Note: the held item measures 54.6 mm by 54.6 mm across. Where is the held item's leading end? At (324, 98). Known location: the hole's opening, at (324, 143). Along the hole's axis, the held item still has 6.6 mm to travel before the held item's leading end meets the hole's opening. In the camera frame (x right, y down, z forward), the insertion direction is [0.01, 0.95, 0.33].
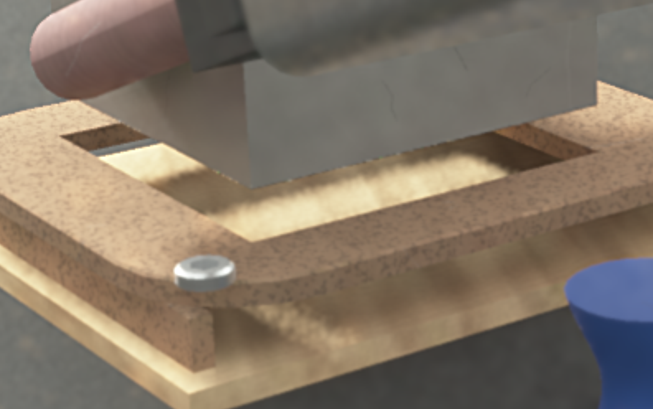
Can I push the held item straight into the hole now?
Yes. It's lined up and straight, so slide it straight in.
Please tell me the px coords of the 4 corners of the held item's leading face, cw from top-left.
(58, 91), (381, 26), (597, 106), (251, 190)
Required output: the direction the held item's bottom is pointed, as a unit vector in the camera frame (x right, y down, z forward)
[0.01, 0.95, 0.33]
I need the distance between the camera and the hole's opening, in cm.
31.0 cm
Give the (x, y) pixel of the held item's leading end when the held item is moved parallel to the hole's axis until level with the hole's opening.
(326, 143)
